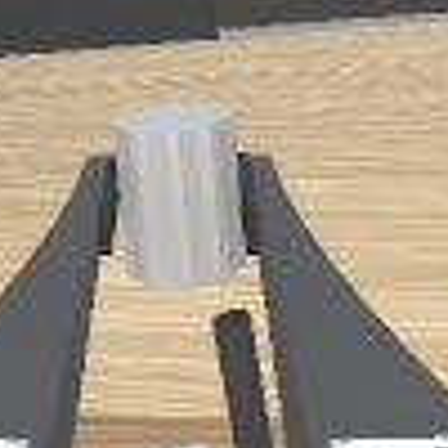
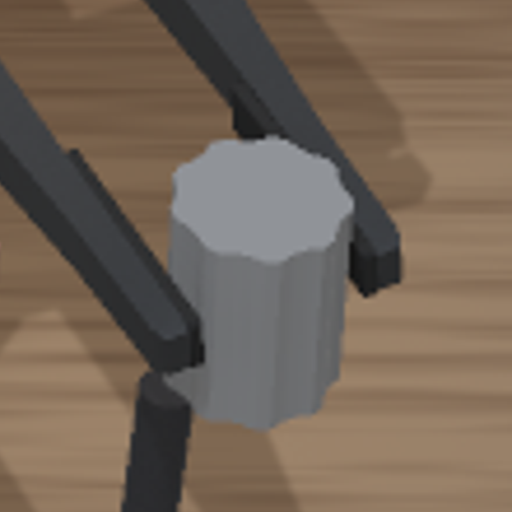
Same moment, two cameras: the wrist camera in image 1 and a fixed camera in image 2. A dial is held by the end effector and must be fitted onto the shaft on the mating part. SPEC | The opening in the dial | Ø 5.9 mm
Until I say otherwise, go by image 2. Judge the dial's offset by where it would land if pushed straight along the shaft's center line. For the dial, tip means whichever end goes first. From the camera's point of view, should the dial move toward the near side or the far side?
Toward the far side.
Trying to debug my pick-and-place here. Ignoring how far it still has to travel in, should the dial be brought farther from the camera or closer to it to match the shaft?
Farther
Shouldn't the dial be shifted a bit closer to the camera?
No
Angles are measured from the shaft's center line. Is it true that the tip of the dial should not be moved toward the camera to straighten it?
No
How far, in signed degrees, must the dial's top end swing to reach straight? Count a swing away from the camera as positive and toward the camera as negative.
+3°
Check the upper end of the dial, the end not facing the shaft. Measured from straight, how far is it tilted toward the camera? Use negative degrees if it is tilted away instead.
3°
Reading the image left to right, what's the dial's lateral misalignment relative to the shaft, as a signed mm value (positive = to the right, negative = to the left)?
+7.4 mm
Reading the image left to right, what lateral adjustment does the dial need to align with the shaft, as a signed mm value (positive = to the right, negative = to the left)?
-7.4 mm
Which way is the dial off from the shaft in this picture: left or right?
right
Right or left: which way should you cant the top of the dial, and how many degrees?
Right, 4 degrees
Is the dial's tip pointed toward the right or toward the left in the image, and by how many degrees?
Toward the right, 4°
